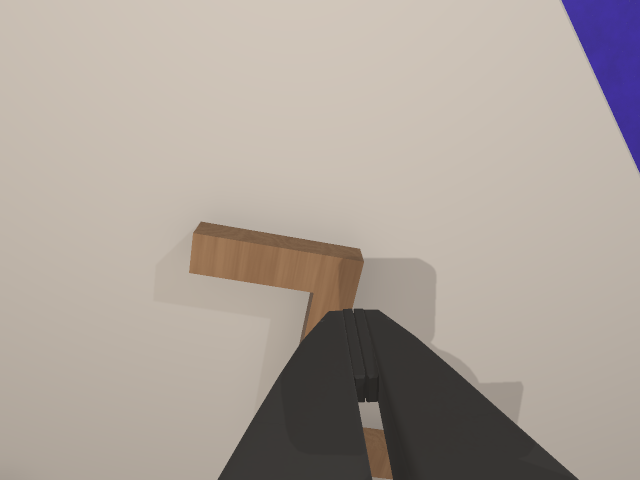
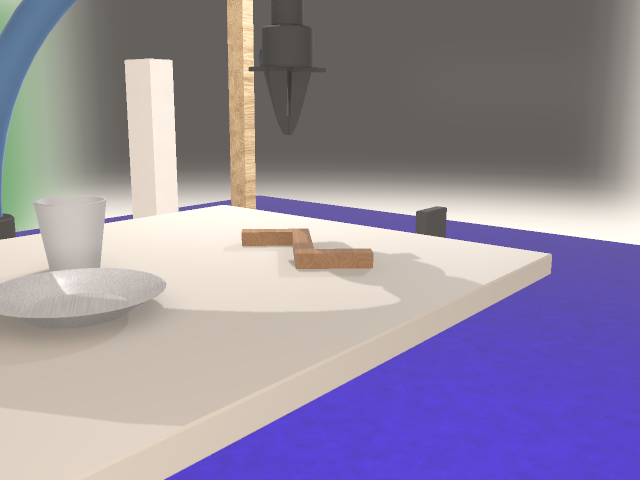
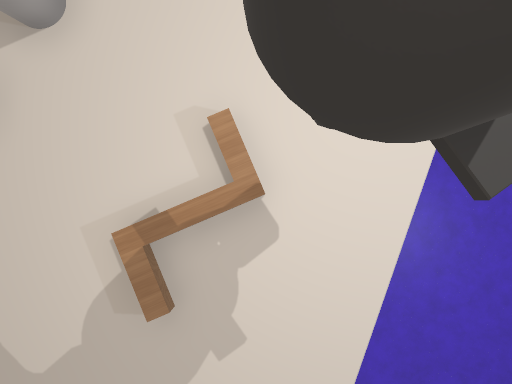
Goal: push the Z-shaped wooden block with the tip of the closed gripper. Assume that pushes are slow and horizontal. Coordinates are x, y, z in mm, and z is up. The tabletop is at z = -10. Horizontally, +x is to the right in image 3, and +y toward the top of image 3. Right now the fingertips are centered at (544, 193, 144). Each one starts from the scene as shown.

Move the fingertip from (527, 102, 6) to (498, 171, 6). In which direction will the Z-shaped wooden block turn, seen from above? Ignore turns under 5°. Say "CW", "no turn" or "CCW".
CCW

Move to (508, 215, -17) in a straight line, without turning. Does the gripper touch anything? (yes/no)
yes

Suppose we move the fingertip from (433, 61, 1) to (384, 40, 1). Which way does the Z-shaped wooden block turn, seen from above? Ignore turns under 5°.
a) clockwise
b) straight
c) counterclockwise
a

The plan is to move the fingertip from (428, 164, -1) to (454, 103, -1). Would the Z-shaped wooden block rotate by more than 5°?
No.

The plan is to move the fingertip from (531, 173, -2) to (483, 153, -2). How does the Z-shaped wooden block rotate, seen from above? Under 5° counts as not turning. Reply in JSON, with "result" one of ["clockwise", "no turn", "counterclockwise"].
{"result": "no turn"}

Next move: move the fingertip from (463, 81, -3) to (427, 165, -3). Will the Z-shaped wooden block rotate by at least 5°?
No

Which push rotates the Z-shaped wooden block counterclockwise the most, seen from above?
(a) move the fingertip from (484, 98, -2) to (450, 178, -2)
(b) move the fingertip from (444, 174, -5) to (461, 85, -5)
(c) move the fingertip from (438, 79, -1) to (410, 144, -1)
(a)

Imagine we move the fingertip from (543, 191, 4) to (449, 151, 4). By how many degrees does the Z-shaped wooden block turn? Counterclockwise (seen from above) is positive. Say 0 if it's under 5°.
11

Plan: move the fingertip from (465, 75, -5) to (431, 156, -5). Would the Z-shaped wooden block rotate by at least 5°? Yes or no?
No

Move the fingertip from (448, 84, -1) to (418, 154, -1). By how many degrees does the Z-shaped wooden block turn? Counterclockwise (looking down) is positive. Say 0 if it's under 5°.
-22
